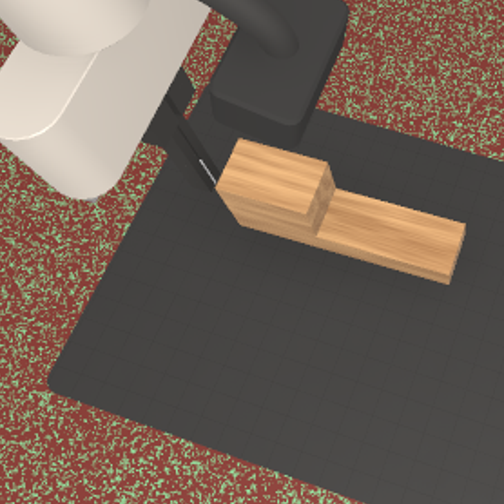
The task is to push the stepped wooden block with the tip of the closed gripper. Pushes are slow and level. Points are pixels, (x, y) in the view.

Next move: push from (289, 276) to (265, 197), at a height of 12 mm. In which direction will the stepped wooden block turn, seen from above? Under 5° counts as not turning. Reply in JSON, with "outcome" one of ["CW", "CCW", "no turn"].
{"outcome": "CW"}
